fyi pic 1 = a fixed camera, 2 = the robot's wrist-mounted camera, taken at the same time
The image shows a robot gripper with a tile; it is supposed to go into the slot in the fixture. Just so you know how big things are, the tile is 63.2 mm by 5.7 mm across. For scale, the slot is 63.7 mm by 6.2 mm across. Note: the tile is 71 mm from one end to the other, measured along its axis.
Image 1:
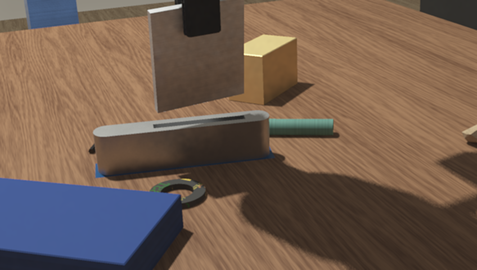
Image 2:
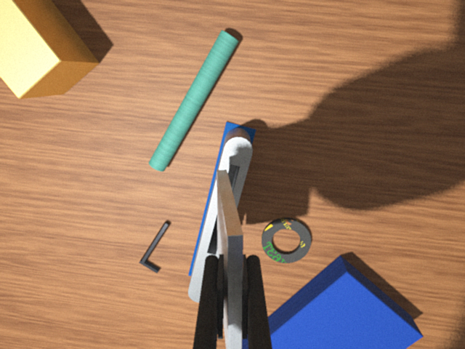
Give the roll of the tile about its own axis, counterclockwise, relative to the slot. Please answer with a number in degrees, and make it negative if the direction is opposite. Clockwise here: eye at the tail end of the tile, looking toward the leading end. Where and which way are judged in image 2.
14
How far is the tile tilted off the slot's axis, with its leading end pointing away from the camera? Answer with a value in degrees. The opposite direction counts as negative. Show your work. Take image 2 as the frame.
Leading end at (222, 220)
50 mm back along its center line: (229, 273)
If it were straight, that would be at (218, 271)
The difference has a component of 1.2 px farther from the camera
At about 1.92 px/mm, that's 1.2 / 1.92 = 0.6 mm
Its tail end leans asin(0.6 / 50) = 1° that way, so its leading end points closer to the camera
Answer: -1
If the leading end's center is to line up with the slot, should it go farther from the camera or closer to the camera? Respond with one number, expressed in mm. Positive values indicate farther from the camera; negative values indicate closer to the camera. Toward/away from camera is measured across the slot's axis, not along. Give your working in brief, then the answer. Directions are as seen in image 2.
Image 2: leading end at (222, 220), slot at (222, 211)
Image 1: leading end at (200, 101), slot at (199, 121)
Let g be the gap along the axis, d the offset away from image 2's camera, and s the offset to the right in image 2
s ≈ 0.0 mm
In image 2 it looks 5.0 mm out along the axis: 0.43 g + 0.9 d = 5.0
In image 1 it looks 13.7 mm out along the axis: 0.9 g - 0.12 d - 0.42 s = 13.7
Solving: g = 15.0 mm, d = -1.6 mm
Answer: 1.6
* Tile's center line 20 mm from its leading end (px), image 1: (199, 75)
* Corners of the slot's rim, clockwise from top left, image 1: (152, 124), (243, 115), (245, 118), (153, 128)
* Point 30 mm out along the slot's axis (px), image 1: (196, 81)
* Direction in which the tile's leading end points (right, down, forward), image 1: [0.01, 0.84, 0.54]
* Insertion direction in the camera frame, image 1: [0.03, 0.89, 0.45]
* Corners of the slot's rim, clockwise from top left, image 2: (230, 164), (240, 166), (215, 254), (206, 252)
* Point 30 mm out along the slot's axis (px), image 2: (221, 235)
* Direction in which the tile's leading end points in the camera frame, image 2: [-0.10, -0.34, 0.94]
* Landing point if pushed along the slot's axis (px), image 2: (222, 209)
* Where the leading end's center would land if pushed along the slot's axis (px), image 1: (201, 121)
